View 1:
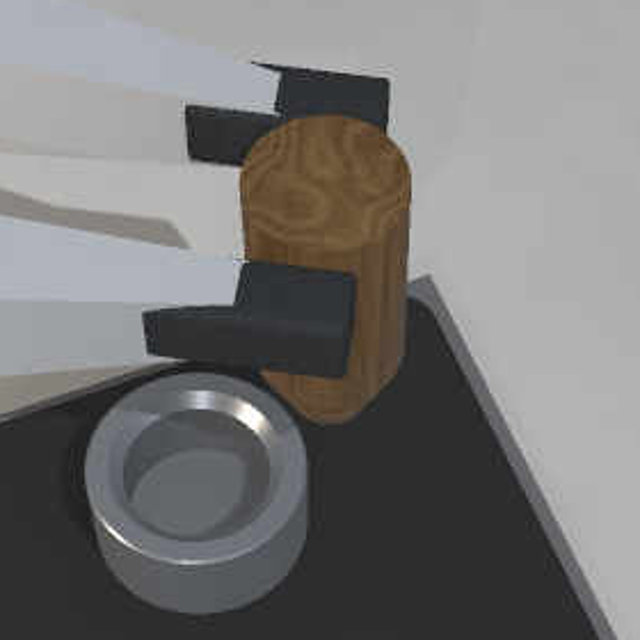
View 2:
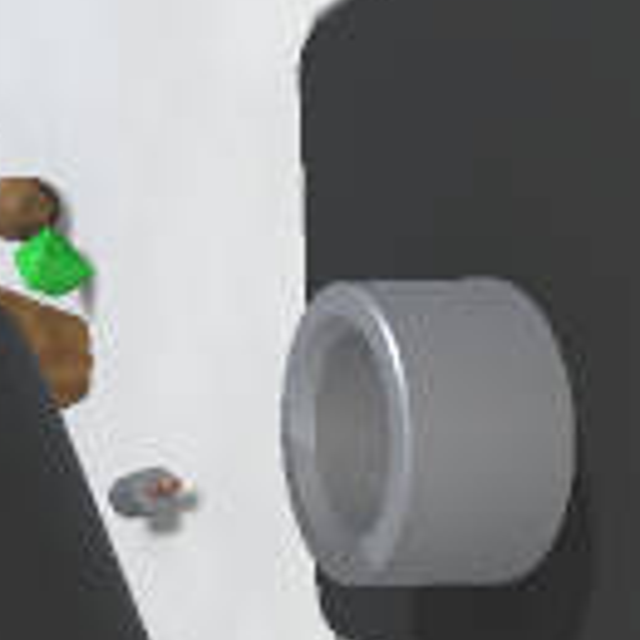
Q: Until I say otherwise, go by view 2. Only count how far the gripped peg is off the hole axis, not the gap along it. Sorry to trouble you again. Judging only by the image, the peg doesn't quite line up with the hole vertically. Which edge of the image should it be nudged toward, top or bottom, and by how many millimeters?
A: Bottom, 9.5 mm
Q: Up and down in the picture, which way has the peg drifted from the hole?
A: Up
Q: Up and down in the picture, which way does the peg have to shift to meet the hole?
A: Down
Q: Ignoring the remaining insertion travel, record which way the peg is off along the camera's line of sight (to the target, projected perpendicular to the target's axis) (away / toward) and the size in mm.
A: Away, 17.5 mm
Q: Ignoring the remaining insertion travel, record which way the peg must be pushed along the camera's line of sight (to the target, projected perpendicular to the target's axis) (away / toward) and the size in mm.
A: Toward, 17.5 mm
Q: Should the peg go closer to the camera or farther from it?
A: Closer
